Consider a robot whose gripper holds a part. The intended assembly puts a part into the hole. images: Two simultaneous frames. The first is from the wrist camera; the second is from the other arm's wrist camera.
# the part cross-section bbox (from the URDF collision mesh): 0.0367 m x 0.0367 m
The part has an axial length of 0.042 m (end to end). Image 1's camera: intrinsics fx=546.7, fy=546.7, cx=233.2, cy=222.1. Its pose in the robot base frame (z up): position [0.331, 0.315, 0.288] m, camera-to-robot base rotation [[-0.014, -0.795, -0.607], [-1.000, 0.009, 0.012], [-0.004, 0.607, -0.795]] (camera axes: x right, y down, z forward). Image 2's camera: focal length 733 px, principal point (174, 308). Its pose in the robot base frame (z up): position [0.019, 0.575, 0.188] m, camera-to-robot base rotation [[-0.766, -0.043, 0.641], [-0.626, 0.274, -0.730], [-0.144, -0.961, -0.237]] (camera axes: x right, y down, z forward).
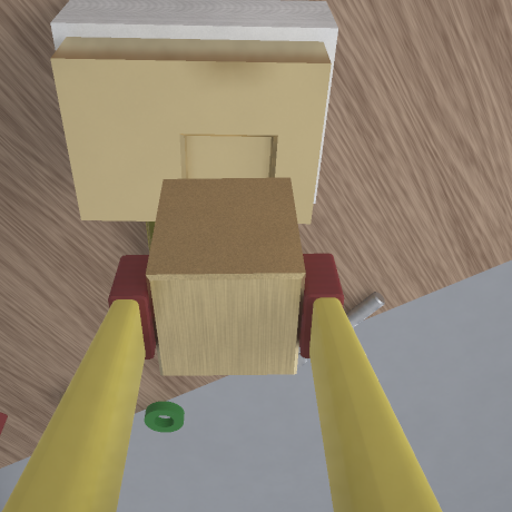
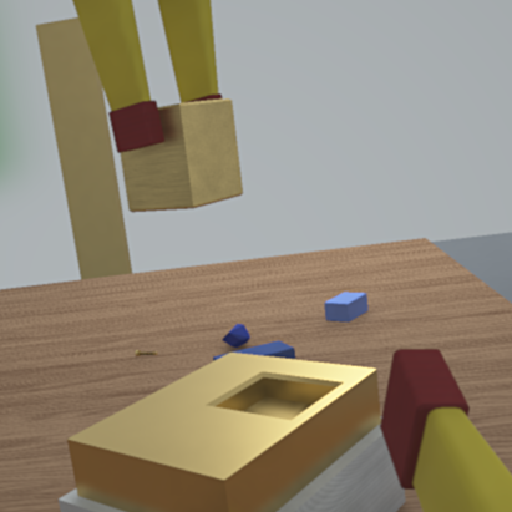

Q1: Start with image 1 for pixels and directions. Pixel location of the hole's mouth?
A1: (228, 176)

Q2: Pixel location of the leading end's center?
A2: (228, 226)

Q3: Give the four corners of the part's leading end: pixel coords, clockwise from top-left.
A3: (167, 180), (286, 178), (281, 267), (176, 269)

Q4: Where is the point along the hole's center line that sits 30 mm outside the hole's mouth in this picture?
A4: (227, 213)

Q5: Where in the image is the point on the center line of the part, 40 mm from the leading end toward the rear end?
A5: (227, 323)

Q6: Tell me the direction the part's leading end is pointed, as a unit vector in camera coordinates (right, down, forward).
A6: [0.00, -0.60, 0.80]

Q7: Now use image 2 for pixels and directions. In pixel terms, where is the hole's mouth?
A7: (275, 393)

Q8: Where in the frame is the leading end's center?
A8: (186, 203)

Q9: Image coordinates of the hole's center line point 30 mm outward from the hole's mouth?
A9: (267, 328)

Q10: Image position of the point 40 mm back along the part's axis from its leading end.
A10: (173, 112)

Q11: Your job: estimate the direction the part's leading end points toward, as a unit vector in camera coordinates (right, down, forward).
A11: [0.14, 0.96, 0.23]

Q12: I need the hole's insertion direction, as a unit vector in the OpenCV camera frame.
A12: [0.14, 0.96, 0.24]

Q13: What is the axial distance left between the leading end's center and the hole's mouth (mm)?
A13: 85.6 mm

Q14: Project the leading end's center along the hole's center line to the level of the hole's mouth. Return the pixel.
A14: (211, 383)

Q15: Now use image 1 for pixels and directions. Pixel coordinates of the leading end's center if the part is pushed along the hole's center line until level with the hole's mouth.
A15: (230, 105)

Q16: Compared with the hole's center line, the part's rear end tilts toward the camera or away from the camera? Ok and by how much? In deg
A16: 0°

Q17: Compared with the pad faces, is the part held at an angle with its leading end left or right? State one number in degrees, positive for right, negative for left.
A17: 0

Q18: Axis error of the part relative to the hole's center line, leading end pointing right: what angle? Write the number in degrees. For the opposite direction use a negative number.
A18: 0

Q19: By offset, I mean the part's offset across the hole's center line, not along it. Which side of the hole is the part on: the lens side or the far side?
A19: the lens side

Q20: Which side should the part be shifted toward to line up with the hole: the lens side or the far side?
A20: the far side

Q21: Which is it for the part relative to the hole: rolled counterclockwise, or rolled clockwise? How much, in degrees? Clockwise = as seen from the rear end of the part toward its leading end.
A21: Counterclockwise, 2°

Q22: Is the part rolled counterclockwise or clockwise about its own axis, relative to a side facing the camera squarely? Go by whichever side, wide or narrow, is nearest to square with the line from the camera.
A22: Counterclockwise
